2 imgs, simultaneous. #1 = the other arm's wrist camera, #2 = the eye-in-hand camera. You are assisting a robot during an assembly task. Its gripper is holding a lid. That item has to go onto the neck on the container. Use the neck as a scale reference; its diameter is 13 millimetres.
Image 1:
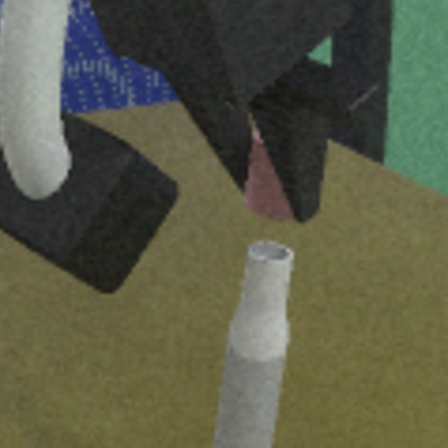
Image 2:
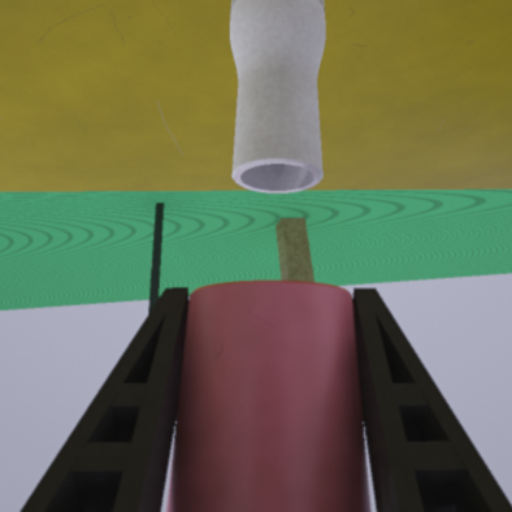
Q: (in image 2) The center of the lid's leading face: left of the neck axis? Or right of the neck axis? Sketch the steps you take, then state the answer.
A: Leading end at [271, 293], neck at [277, 178]
Gap along the axis ≈ 14.5 mm
Pushed straight on, it lands at [272, 178]
Its miss has a component of 5.3 px left
Scale that way ≈ 6.97 px/mm
Offset = 5.3 / 6.97 = 0.8 mm
So: left
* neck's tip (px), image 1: [270, 251]
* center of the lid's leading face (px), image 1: [279, 206]
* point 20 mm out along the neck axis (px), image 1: [280, 187]
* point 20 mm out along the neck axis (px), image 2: [277, 349]
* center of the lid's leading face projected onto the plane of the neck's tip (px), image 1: [272, 252]
